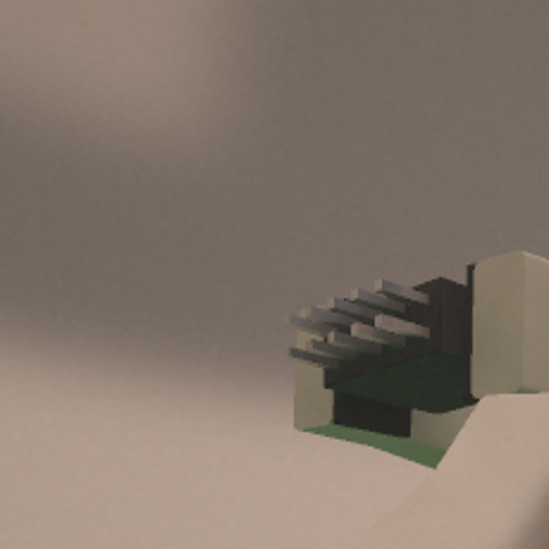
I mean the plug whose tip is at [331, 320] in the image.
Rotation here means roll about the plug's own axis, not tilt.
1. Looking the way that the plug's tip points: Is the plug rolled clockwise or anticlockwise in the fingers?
Clockwise
